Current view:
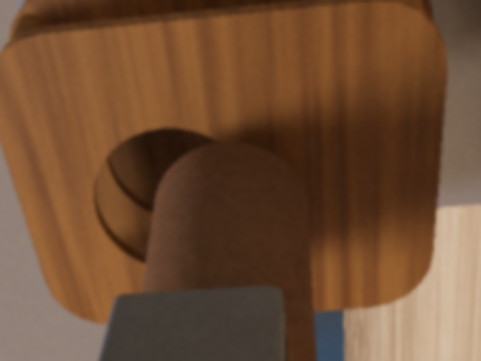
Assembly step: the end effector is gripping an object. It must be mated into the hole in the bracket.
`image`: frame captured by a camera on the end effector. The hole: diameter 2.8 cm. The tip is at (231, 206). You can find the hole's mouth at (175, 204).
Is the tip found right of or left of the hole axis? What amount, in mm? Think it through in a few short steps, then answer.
Tip at (231, 206), hole at (175, 204)
Gap along the axis ≈ 1.2 mm
Pushed straight in, it lands at (231, 202)
Its miss has a component of 56.3 px right
Scale that way ≈ 5.84 px/mm
Offset = 56.3 / 5.84 = 9.6 mm
Final answer: right, 9.6 mm
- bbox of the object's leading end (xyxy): [167, 147, 295, 259]
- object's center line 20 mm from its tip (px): (228, 278)
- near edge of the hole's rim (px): (179, 128)
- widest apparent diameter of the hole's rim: 163 px
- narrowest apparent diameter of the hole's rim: 141 px
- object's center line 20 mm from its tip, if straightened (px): (228, 278)
